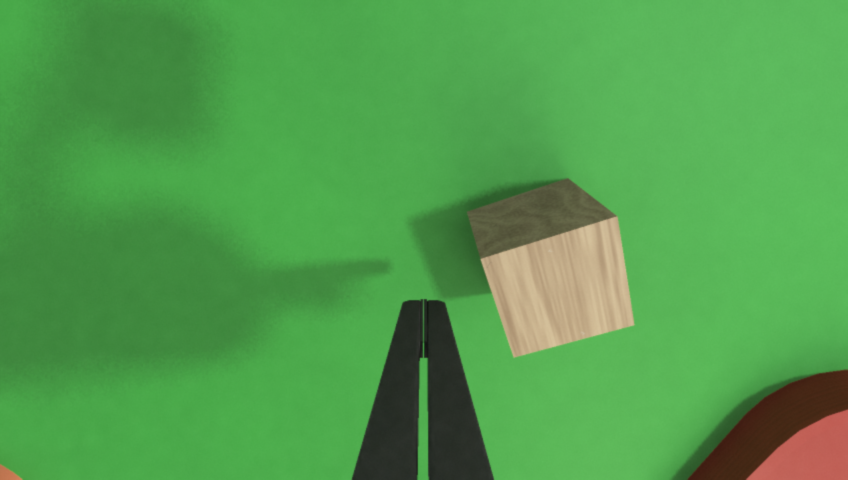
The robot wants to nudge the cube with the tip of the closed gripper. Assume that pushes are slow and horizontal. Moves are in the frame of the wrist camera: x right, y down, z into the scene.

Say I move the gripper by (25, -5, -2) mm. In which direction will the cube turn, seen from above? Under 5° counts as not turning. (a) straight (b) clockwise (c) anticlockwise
a
